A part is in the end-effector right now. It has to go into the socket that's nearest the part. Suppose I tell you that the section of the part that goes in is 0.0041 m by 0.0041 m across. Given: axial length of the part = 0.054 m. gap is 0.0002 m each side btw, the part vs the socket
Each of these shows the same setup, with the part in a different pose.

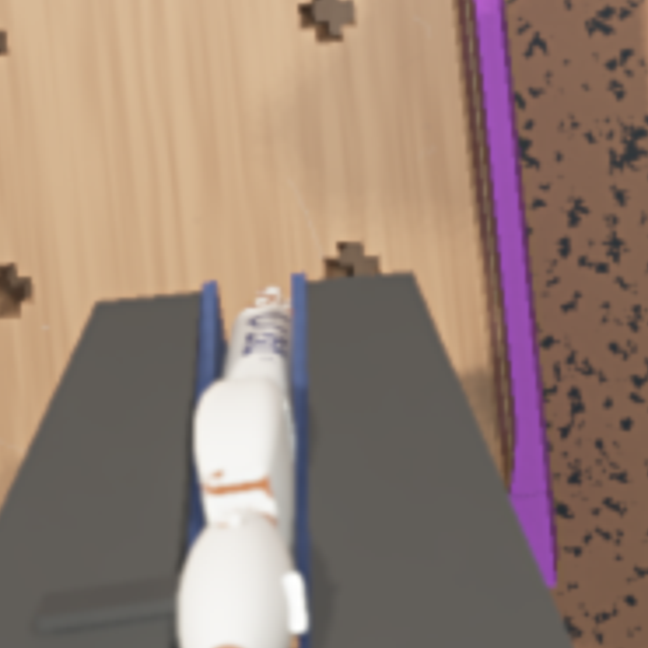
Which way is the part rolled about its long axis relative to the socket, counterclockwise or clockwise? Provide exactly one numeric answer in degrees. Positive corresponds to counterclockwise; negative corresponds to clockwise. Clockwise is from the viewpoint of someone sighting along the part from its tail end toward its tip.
3

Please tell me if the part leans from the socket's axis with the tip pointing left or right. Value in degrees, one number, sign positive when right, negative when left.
-8
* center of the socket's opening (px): (352, 269)

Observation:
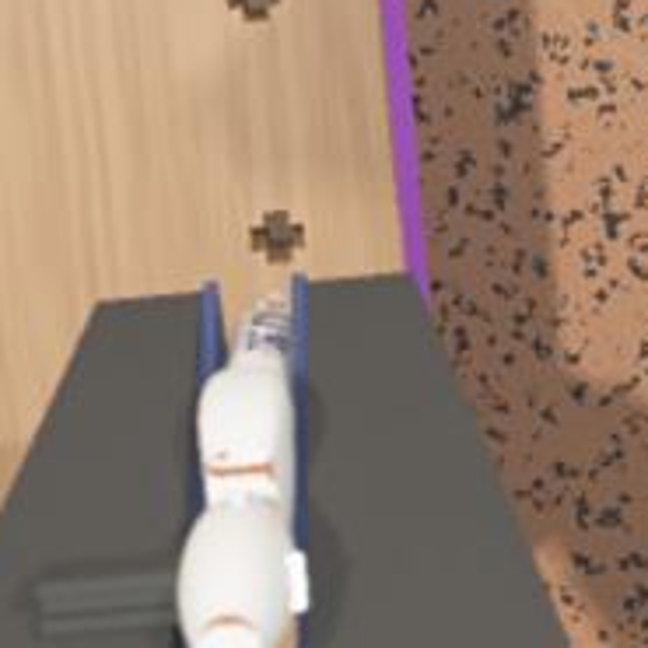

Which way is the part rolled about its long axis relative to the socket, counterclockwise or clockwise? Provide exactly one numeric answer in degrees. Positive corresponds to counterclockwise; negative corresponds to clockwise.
1
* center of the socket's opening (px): (277, 237)

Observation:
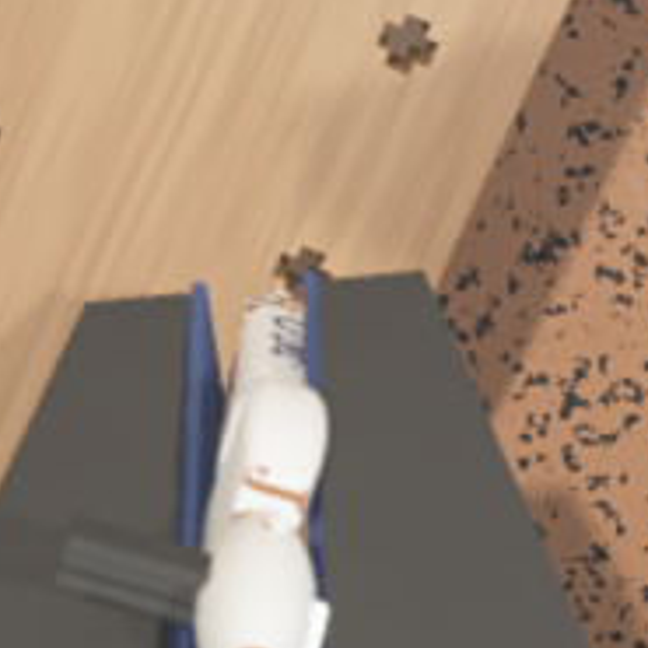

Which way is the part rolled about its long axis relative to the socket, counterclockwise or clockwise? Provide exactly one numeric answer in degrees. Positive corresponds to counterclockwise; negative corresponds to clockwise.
6

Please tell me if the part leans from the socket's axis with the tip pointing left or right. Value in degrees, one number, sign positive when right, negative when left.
-1
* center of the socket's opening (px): (302, 275)

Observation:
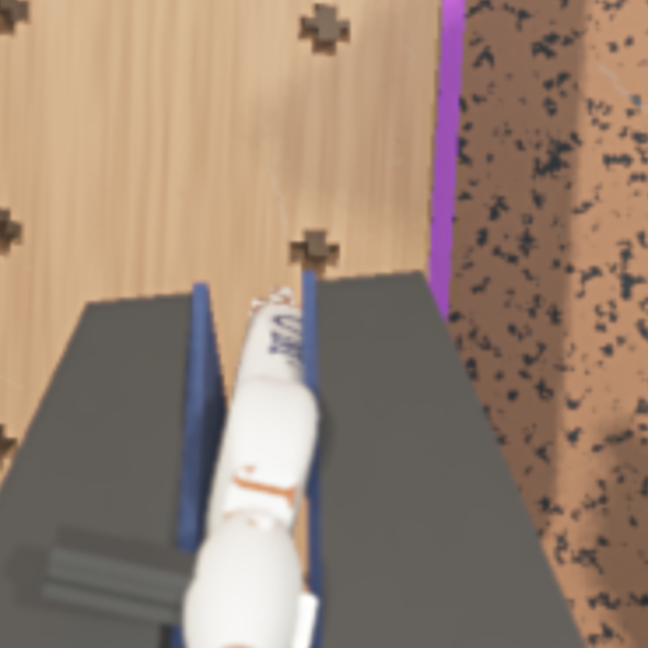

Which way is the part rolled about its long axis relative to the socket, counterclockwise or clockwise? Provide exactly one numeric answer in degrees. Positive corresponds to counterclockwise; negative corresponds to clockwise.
-9

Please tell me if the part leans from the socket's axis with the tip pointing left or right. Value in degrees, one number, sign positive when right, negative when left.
-3
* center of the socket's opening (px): (313, 254)
